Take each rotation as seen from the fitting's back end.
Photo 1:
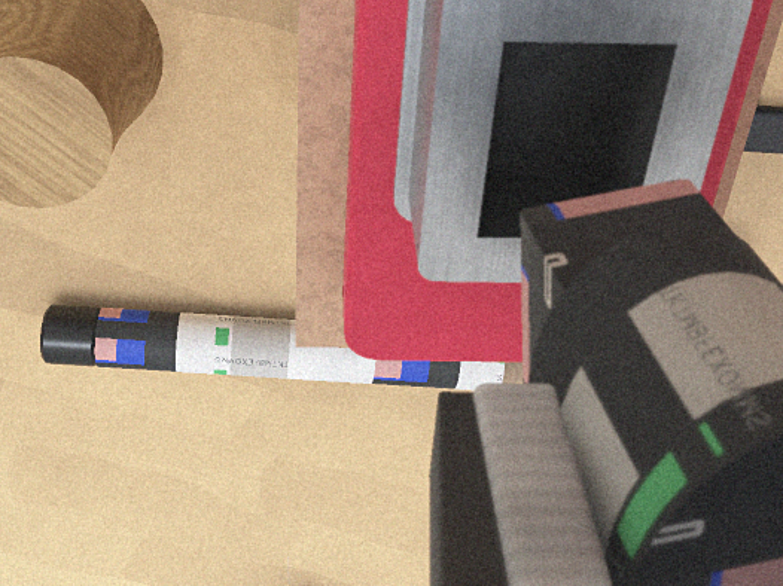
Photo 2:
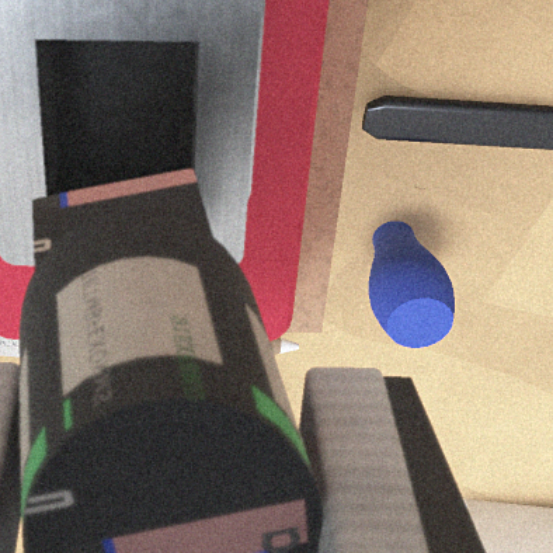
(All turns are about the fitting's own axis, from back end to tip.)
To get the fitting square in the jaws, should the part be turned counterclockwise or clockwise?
clockwise
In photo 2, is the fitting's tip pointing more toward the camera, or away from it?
away
